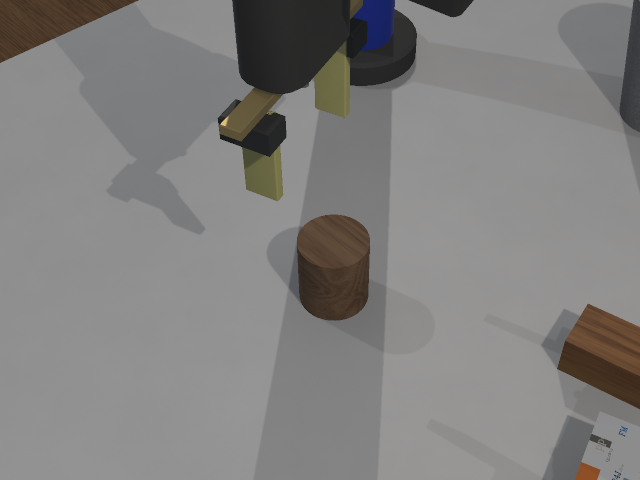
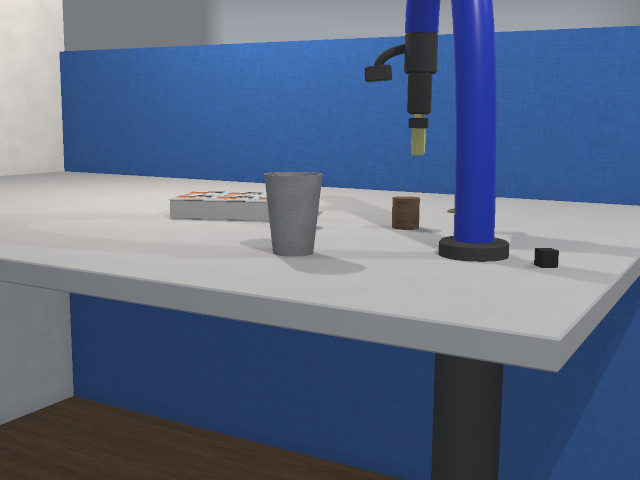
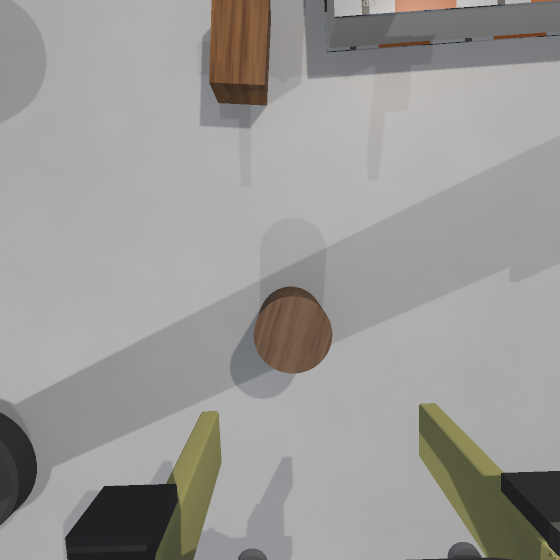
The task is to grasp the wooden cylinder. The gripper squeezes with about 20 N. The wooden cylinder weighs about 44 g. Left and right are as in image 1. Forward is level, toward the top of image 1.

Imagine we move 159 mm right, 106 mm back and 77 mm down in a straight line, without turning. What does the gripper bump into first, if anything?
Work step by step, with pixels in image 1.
Path of the gripper's tip: (300, 151) to (602, 391)
Height above the table: 119 mm to 41 mm
Nothing is in the way.
Answer: Nothing
